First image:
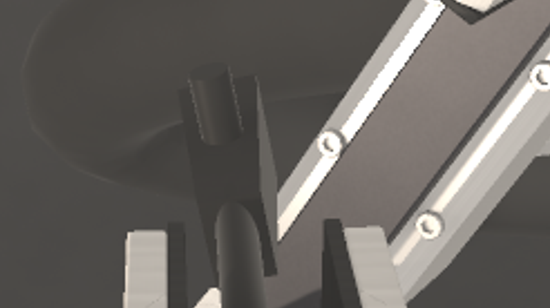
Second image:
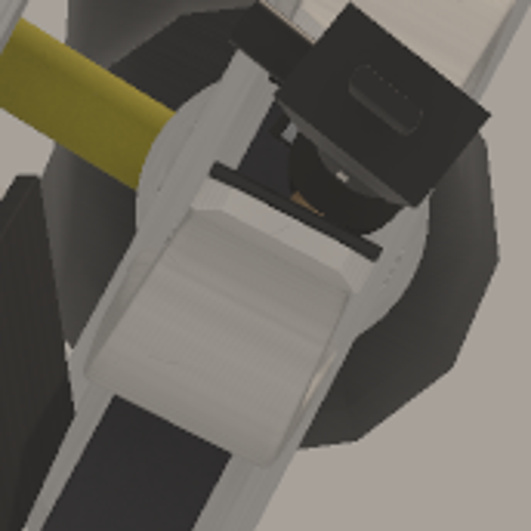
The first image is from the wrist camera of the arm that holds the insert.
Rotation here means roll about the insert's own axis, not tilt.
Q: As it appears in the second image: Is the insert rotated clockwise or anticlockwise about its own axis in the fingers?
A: Clockwise
